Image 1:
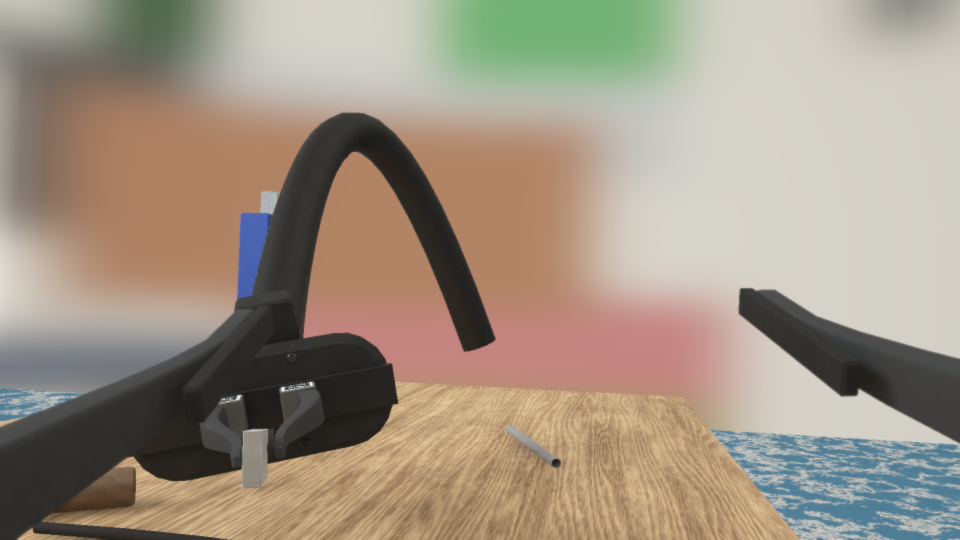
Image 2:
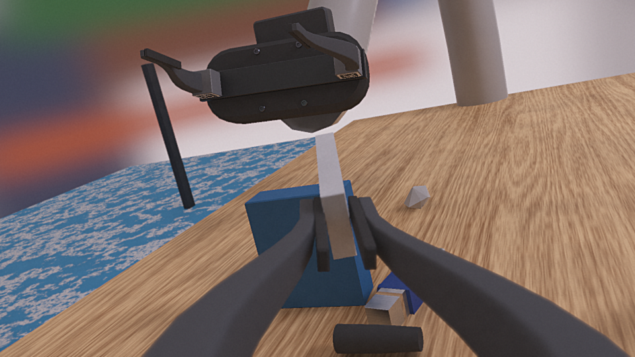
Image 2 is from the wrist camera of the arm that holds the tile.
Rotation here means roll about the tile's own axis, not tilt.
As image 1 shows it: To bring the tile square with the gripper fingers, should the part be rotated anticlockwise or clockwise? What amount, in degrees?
10 degrees anticlockwise
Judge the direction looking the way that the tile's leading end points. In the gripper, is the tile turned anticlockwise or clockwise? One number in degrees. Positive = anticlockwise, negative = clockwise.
10
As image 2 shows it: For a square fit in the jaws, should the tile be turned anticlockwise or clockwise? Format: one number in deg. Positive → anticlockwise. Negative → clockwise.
-10
